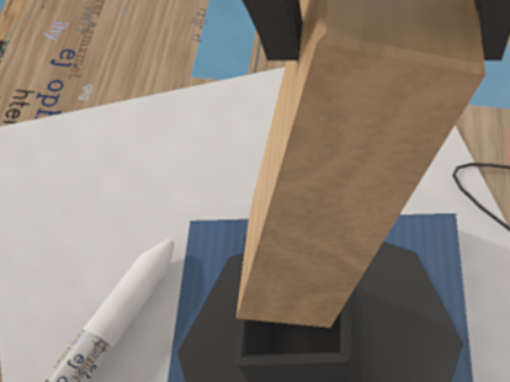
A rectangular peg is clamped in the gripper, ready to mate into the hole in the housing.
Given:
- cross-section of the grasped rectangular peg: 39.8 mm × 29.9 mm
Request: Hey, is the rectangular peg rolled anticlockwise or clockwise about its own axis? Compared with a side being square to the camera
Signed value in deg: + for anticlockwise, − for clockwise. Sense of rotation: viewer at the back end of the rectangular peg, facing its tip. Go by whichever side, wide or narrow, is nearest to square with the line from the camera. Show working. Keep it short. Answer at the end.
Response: Across its tip, its midline runs from (247,261) to (328,271)
Square to the camera, that would run from (249,251) to (326,281)
So it's rolled about 15° anticlockwise
Answer: 15
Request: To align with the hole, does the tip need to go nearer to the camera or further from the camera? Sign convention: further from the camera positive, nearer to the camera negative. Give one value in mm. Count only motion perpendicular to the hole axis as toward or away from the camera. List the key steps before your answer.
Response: Tip at (288,266), hole at (295,293)
Gap along the axis ≈ 15.7 mm
Pushed straight in, it lands at (293,284)
Its miss has a component of 8.5 px further from the camera
Scale that way ≈ 2.64 px/mm
Offset = 8.5 / 2.64 = 3.2 mm
Answer: -3.2
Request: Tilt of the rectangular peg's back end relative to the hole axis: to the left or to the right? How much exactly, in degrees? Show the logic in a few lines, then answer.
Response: Tip at (288,266)
50 mm back along its center line: (318,191)
If it were straight, that would be at (266,192)
The difference has a component of 49.6 px to the right
At about 3.68 px/mm, that's 49.6 / 3.68 = 13.5 mm
Its back end leans asin(13.5 / 50) = 16° that way, so its tip points to the left
Answer: 16° right
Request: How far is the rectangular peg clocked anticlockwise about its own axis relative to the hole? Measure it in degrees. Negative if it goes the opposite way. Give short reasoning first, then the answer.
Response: Across its tip, its midline runs from (247,261) to (328,271)
Matched to the hole, that would run from (246,262) to (328,270)
So it's rolled about 2° clockwise
Answer: -2
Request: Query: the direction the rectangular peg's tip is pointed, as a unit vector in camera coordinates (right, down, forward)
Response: [-0.28, 0.55, 0.79]
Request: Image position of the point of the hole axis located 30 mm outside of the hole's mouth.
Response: (284,257)
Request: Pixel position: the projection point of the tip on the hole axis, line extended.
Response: (289,275)
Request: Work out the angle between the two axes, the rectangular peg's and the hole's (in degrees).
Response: 16
